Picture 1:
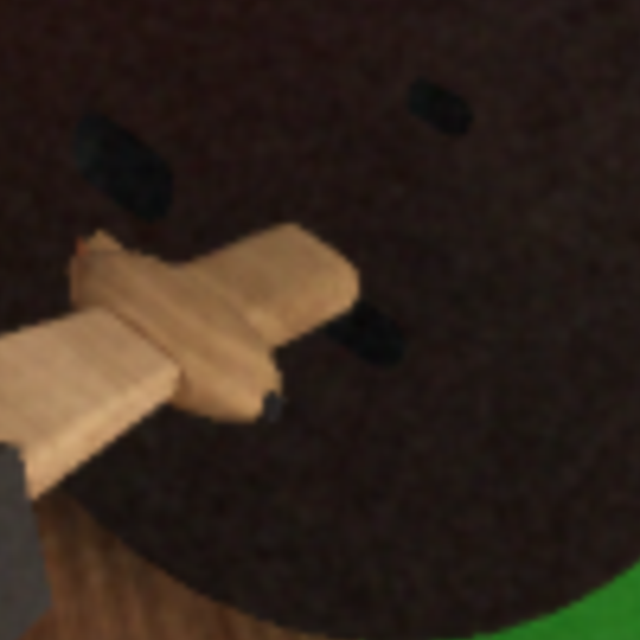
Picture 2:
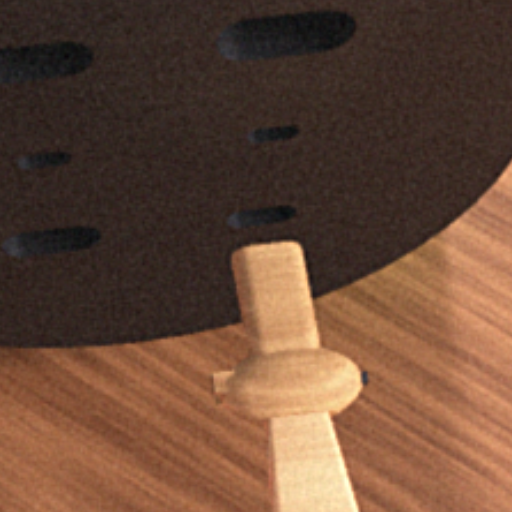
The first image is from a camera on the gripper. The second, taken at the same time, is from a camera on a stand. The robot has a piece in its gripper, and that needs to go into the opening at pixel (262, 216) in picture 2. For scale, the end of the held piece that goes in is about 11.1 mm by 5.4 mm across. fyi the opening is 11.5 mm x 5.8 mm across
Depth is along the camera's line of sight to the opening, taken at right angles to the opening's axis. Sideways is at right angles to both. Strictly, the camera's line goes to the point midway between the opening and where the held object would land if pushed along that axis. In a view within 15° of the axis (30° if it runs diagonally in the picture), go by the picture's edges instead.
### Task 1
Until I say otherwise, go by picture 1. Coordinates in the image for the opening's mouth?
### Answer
(359, 327)

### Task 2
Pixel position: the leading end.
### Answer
(313, 266)

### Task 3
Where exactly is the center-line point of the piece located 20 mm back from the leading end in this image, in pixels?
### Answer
(190, 324)

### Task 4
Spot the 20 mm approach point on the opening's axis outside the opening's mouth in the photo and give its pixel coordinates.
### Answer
(254, 378)

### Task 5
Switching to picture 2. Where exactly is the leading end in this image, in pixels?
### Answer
(265, 251)

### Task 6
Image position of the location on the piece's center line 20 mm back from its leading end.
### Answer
(287, 369)

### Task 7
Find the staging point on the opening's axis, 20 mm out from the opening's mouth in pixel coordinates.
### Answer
(283, 325)

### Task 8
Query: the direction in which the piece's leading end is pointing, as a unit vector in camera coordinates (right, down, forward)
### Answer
[-0.16, -0.91, 0.38]

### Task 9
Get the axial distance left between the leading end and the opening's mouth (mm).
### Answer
11.0

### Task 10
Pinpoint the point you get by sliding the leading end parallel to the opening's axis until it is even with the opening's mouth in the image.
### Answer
(254, 191)

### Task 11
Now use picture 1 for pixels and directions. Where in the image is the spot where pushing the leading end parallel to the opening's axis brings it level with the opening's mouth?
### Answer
(369, 245)

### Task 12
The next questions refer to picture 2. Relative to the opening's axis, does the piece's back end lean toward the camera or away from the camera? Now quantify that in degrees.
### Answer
3 deg away

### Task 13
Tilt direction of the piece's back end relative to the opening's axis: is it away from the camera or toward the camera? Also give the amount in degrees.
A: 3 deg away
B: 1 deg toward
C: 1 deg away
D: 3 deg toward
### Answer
A

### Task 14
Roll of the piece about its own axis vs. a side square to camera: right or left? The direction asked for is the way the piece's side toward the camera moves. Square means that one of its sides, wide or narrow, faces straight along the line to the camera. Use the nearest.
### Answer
right

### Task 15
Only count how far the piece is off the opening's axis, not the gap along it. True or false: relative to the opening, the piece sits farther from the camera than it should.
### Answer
False

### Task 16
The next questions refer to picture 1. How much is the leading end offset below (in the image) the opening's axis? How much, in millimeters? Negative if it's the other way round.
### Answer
-7.2

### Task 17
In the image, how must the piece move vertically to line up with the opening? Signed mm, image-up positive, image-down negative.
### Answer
-7.2 mm
